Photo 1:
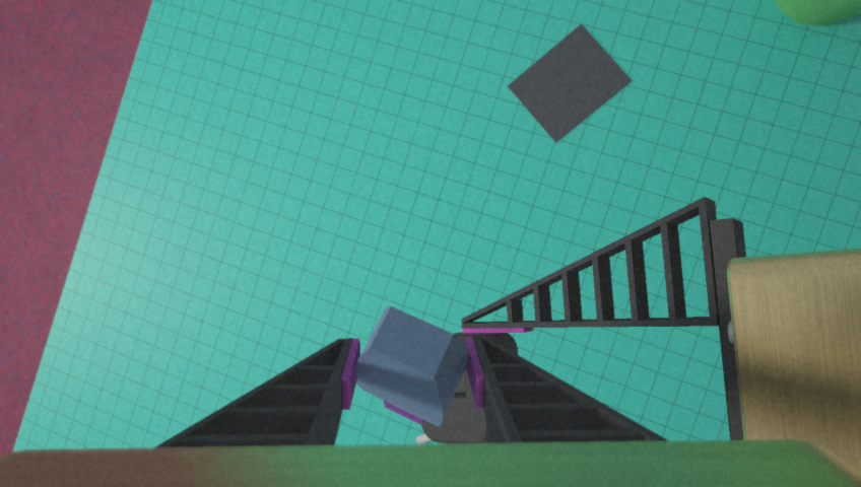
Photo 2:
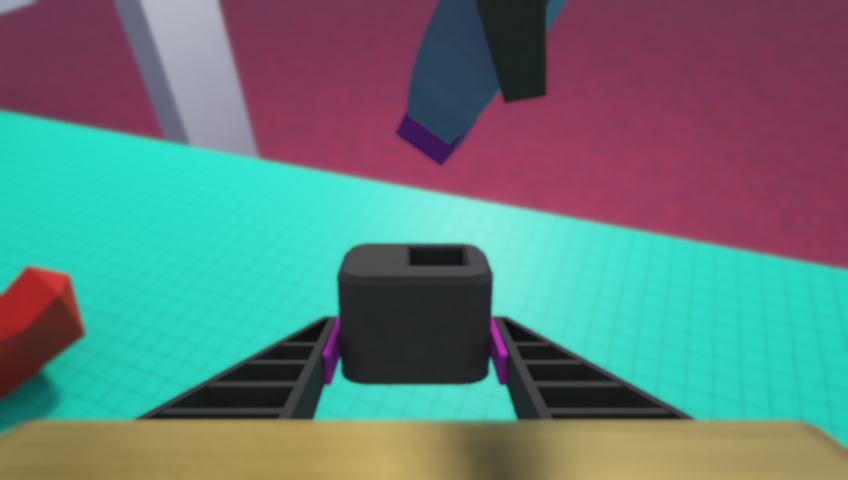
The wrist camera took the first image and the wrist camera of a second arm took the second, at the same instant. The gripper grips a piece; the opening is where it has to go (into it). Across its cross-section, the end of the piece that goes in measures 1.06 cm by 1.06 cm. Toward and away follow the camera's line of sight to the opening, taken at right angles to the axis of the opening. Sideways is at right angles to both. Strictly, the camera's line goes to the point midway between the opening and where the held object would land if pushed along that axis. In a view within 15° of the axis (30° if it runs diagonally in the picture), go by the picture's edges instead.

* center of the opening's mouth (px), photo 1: (445, 375)
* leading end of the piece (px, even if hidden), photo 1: (412, 397)
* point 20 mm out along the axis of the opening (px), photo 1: (409, 386)
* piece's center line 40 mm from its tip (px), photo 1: (412, 351)
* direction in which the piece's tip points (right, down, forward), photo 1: [-0.01, 0.46, 0.89]
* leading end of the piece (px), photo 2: (429, 138)
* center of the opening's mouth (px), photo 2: (437, 255)
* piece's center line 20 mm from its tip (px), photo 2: (477, 54)
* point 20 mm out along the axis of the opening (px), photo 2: (438, 163)
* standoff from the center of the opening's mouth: 26 mm
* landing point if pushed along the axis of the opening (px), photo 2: (429, 263)
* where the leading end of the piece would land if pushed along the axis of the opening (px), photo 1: (460, 381)

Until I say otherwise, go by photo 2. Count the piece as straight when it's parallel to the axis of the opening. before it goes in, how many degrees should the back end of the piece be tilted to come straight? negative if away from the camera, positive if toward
-34°

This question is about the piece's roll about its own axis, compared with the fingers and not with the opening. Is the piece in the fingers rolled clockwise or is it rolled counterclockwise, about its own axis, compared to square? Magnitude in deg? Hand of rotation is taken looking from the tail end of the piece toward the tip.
clockwise, 26°

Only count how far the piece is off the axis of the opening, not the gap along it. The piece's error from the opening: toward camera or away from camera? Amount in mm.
Toward camera, 5 mm.

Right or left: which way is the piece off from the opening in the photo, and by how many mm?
Left, 2 mm

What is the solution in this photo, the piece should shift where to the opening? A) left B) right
B

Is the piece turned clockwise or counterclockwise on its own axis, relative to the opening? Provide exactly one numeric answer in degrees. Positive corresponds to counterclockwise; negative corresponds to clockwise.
-22

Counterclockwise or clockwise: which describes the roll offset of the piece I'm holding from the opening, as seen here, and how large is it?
Clockwise, 22°.

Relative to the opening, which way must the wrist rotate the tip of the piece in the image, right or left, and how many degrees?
Right, 23 degrees

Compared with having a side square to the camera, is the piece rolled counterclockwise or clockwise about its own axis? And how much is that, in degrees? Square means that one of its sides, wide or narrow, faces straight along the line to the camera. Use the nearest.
clockwise, 9°

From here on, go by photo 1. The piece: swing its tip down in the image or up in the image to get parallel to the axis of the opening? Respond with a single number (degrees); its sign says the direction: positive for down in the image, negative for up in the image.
-13

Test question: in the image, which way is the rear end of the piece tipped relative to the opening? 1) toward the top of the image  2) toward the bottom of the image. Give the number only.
1
